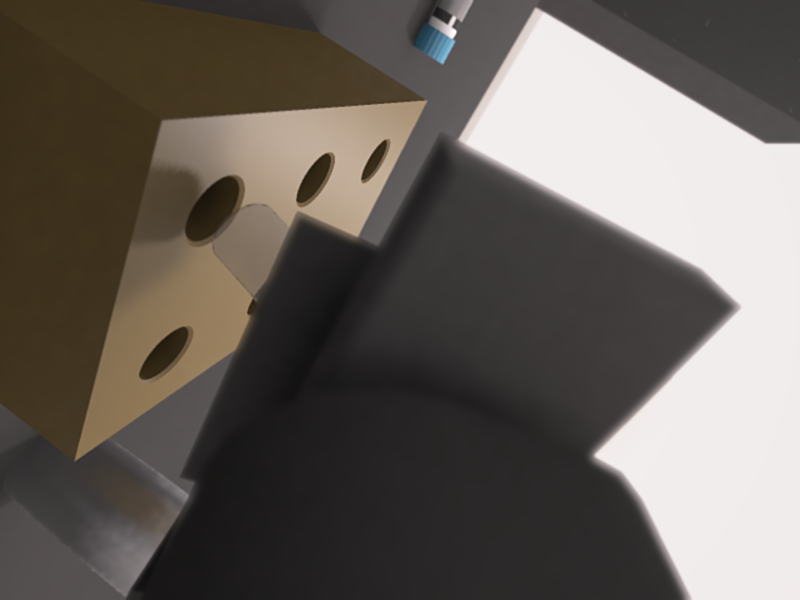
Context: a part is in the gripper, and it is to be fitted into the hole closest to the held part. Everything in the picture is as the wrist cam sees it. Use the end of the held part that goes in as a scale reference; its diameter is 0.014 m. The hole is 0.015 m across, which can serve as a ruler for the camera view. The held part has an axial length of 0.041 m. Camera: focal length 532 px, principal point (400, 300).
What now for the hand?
Tilt the part's rear end 11.5° toward the top of the picture and 7.3° away from the viewer, pivoting on its tip. Then push it straight in.
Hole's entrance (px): (216, 211)
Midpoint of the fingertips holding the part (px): (337, 308)
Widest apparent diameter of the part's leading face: 65 px
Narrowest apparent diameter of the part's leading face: 34 px
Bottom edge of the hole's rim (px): (193, 242)
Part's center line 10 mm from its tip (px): (273, 263)
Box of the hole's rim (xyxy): [187, 178, 242, 243]
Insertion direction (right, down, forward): [-0.82, -0.56, 0.11]
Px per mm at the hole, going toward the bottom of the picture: 5.1
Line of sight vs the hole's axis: 63.3°
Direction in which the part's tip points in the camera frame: [-0.68, -0.69, 0.24]
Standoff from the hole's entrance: 6.2 mm
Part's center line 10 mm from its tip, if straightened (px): (282, 257)
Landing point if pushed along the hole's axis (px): (216, 211)
